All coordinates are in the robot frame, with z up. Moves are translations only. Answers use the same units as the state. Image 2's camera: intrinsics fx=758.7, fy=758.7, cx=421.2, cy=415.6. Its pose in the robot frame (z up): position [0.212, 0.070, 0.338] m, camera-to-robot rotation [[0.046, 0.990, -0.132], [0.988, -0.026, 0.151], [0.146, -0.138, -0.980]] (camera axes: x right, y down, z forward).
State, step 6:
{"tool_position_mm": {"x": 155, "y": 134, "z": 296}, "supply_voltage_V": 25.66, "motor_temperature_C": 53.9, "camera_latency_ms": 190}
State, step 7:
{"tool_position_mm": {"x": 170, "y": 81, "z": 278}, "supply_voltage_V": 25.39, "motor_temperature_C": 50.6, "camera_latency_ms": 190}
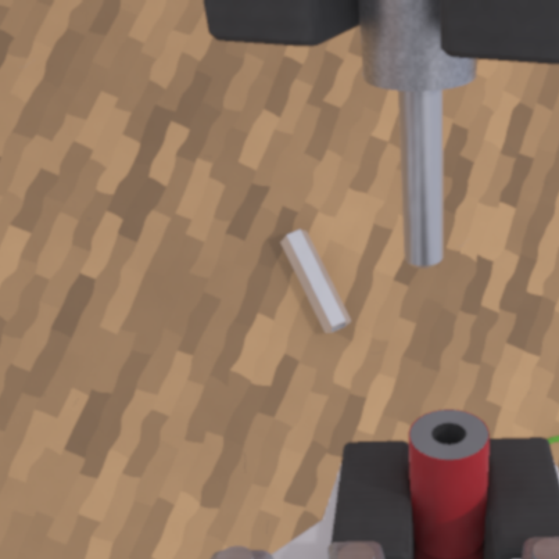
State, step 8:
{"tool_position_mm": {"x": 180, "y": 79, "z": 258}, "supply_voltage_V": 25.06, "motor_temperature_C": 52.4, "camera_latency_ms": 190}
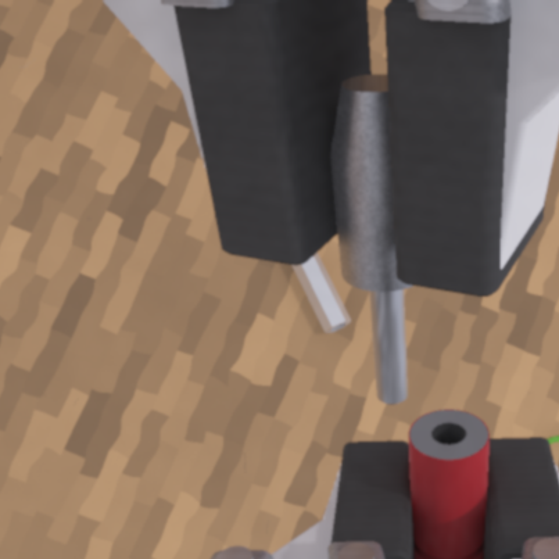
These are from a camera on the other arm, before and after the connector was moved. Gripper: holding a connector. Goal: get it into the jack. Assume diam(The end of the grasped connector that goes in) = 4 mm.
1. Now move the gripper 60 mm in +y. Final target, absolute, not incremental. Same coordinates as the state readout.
{"x": 180, "y": 139, "z": 258}
